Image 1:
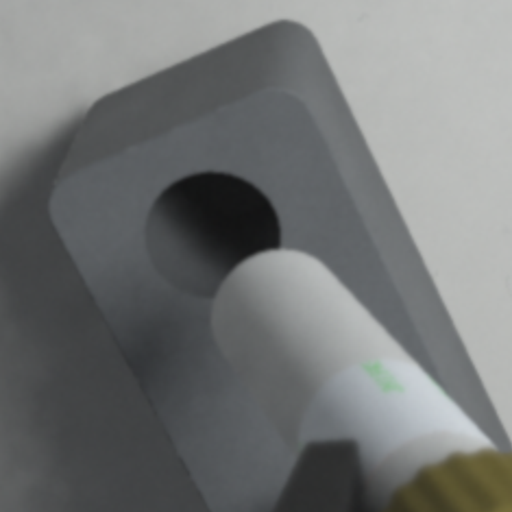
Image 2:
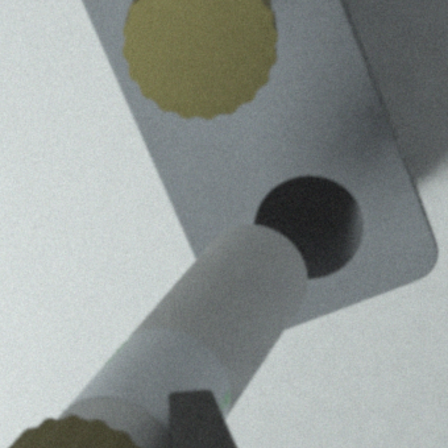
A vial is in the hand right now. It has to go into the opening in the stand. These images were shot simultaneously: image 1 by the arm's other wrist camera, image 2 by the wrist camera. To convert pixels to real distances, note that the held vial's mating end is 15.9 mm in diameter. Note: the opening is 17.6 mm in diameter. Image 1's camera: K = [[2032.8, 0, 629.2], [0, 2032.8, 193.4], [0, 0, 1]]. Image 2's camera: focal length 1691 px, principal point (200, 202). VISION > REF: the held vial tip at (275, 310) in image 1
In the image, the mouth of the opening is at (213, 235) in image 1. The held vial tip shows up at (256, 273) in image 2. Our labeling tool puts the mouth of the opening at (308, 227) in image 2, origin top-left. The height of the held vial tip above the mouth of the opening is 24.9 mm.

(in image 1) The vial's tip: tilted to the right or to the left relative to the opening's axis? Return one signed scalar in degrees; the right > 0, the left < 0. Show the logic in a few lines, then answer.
Tip at (275, 310)
50 mm back along its center line: (404, 469)
If it were straight, that would be at (257, 493)
The difference has a component of 142.7 px to the right
At about 10.32 px/mm, that's 142.7 / 10.32 = 13.8 mm
Its tail end leans asin(13.8 / 50) = 16° that way, so its tip points to the left
So: -16
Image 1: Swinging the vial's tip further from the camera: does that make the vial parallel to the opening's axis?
no
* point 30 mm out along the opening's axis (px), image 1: (196, 317)
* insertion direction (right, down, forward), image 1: [-0.13, -0.30, 0.95]
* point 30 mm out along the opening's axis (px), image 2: (318, 297)
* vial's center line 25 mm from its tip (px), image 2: (205, 340)
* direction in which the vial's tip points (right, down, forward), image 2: [0.30, -0.31, 0.90]
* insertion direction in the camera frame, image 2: [0.01, -0.32, 0.95]
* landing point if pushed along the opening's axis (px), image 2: (253, 218)
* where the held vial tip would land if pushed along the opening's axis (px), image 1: (282, 244)
